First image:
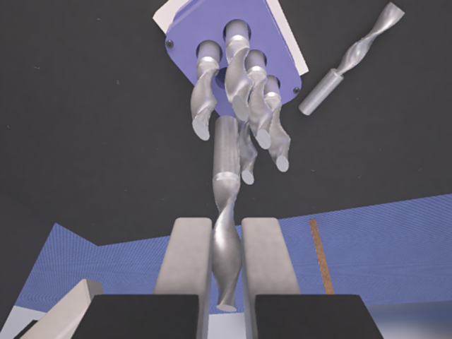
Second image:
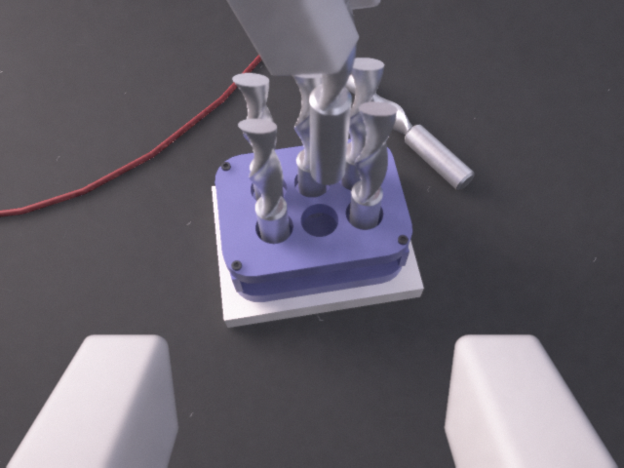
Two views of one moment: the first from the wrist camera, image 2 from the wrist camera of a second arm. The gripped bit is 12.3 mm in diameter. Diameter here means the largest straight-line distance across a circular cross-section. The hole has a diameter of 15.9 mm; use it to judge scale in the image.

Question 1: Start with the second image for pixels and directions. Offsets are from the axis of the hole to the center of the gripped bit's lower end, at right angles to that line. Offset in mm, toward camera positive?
1.9 mm
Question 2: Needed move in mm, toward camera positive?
-1.9 mm
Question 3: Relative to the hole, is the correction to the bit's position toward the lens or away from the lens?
Away from the lens
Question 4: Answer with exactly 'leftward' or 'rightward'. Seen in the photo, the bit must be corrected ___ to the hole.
leftward
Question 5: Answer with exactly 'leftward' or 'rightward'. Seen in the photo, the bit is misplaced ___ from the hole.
rightward
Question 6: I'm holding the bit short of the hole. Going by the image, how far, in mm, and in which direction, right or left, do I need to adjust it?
3.1 mm, left
